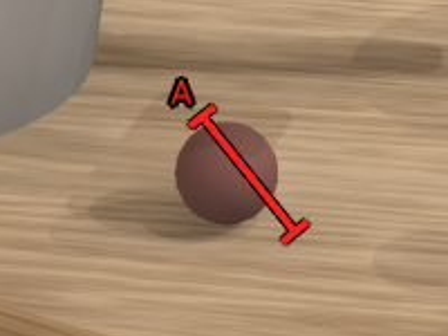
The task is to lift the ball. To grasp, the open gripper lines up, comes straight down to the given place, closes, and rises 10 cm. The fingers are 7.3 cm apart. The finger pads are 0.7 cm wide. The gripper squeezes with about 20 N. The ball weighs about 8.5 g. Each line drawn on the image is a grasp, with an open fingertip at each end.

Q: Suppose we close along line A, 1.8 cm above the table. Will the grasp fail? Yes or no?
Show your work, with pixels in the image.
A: Open fingertips: (202, 116) and (294, 231)
Way in: clear.
The fingers overlap it by 1.2 cm from their tips.
Width at the pads: 2.9 cm
Once gripped, the pads press on it about 10° from head-on.
Weight: about 8.5 g
Center of mass: (226, 173), 0.4 cm horizontally from the middle of where it's gripped
The pads can hold that.
Answer: No
